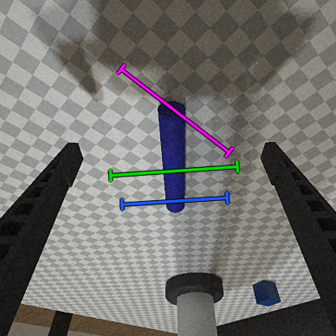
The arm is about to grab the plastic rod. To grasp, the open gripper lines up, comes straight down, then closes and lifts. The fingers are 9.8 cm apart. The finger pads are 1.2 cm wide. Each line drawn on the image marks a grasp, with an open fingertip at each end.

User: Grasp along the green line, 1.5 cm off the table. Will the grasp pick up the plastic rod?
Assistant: No
